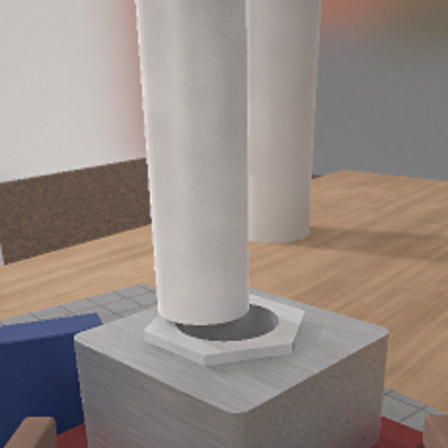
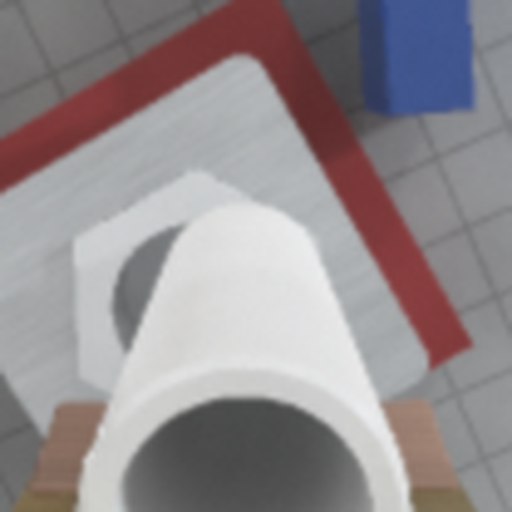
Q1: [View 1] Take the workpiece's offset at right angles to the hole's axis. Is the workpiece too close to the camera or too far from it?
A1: Too far
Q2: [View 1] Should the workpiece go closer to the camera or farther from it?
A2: Closer
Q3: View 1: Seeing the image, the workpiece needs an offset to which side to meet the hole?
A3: The right
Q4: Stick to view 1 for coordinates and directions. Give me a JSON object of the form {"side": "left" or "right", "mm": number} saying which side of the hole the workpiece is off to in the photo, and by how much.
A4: {"side": "left", "mm": 7.6}
